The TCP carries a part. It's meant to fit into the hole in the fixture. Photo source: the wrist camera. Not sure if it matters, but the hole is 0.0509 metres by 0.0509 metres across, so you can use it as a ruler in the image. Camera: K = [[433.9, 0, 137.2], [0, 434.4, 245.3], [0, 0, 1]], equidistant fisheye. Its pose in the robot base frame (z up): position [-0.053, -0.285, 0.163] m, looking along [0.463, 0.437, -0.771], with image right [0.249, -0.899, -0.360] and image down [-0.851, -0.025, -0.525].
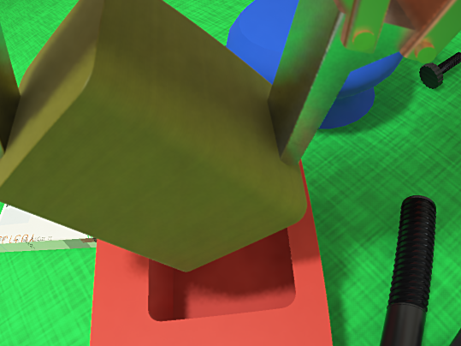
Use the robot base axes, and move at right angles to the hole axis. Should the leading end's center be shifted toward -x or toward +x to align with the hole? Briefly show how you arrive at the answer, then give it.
Move to the right ≈ -13.2 mm, along [0.44, -0.90, 0.03]
Move away from the viewer ≈ -9.2 mm, along [0.89, 0.44, 0.11]
x: -13.2 × 0.44 + -9.2 × 0.89 = -14.0 mm
So: -x
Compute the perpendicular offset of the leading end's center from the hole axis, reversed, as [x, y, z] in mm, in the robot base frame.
[-14.0, 7.7, -1.4]
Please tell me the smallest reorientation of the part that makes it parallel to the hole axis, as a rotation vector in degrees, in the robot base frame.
[30, 5, 4]
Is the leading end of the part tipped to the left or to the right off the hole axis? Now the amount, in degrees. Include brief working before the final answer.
Leading end at (231, 180)
50 mm back along its center line: (102, 106)
If it were straight, that would be at (189, 63)
The difference has a component of 98.8 px to the left
At about 4.03 px/mm, that's 98.8 / 4.03 = 24.5 mm
Its rear end leans asin(24.5 / 50) = 29° that way, so its leading end points to the right
So: Right, 29°
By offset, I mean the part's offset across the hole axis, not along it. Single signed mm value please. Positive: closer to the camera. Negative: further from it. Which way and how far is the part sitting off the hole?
-9.2
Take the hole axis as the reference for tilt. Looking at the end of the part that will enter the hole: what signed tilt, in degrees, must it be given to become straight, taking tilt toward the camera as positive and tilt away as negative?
-10°
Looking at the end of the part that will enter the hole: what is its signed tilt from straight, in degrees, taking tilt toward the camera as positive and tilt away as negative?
10°
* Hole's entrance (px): (216, 246)
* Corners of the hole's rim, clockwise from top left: (149, 197), (278, 174), (297, 306), (147, 322)
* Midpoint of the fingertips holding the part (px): (143, 125)
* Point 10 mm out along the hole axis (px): (210, 233)
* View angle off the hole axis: 28°
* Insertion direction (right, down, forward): [0.37, 0.43, 0.83]
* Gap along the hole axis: 20.4 mm
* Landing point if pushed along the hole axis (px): (242, 211)
